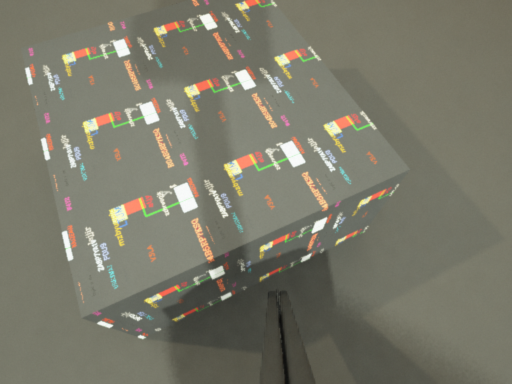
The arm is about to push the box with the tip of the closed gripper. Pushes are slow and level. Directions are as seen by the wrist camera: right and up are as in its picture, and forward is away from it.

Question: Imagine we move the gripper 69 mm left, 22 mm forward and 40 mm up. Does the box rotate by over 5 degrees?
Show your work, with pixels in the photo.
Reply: The push goes from (277, 299) to (148, 212).
In the photo, it goes mostly left.
The center of mass is at (203, 146).
The push's line passes below the center of mass.
Pushing left, below the center of mass, turns it clockwise.
Answer: Yes

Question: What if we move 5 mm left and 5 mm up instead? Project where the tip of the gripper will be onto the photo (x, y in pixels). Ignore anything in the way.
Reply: (266, 288)

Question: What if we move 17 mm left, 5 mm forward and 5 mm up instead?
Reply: (241, 286)

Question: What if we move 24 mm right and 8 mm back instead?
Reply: (331, 304)

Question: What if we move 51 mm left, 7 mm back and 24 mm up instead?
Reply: (167, 251)

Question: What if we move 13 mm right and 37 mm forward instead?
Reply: (296, 279)

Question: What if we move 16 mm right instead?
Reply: (311, 300)

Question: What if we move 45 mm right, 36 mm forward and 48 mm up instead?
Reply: (350, 197)

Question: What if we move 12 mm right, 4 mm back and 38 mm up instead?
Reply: (303, 219)
